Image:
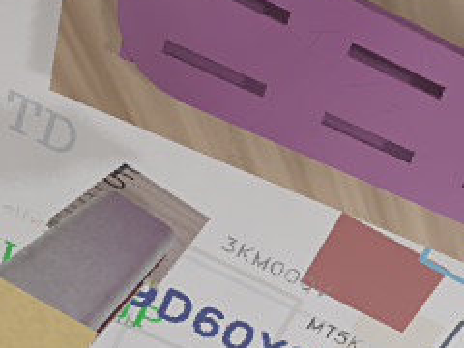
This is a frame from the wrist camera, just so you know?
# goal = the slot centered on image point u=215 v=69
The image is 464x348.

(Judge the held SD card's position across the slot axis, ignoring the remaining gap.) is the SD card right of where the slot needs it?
no

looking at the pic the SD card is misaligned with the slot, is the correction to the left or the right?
to the right

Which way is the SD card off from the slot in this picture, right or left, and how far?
Left, 15.1 mm

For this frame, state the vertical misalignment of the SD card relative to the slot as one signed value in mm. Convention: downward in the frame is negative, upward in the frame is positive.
-29.5 mm

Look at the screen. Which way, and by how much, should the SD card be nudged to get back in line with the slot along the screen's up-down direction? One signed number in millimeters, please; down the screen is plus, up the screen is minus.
-29.5 mm

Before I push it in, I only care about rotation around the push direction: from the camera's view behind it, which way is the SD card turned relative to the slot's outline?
Clockwise

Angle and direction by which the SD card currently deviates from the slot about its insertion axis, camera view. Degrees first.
15° clockwise
